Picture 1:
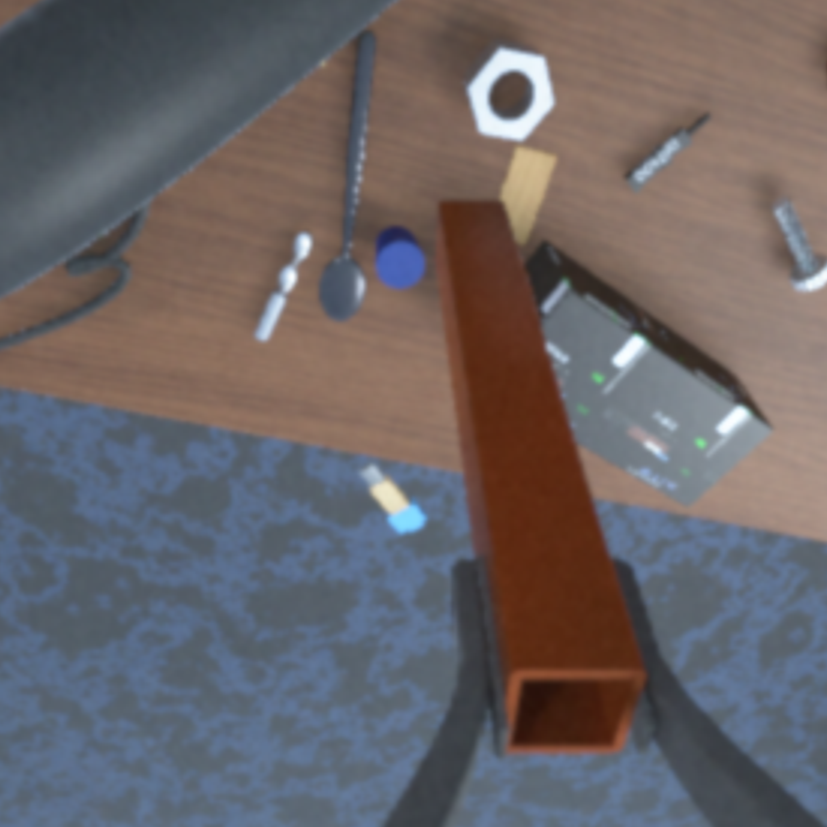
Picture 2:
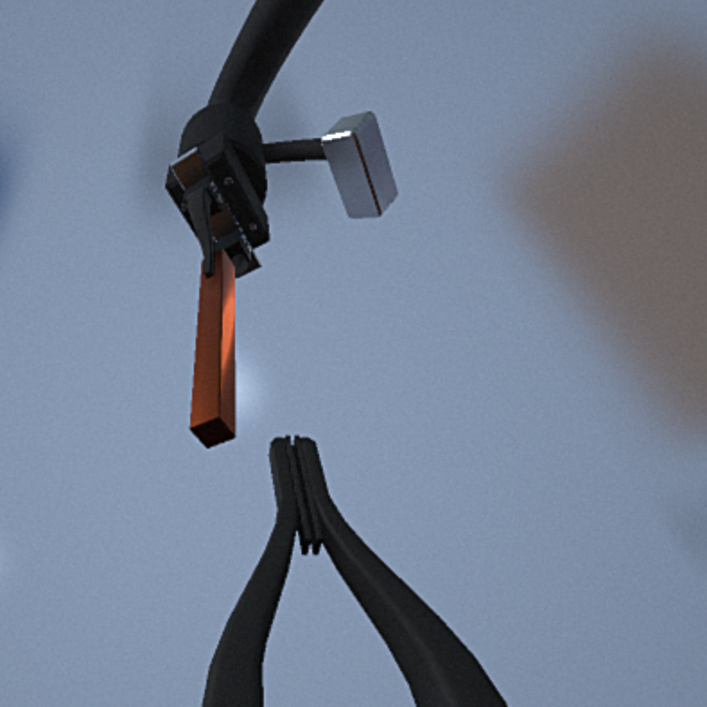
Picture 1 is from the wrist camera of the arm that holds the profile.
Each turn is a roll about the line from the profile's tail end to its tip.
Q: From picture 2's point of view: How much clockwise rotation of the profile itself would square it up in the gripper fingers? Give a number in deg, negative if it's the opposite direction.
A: 0
